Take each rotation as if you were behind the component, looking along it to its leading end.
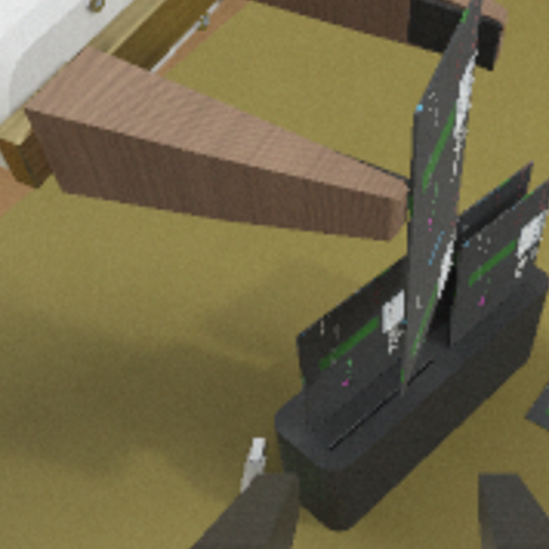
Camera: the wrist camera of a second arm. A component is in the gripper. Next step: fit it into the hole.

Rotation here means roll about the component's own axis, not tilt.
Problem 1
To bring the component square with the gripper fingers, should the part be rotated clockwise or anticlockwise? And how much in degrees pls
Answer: clockwise, 6.3°
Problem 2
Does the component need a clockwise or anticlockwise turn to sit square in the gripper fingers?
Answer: clockwise
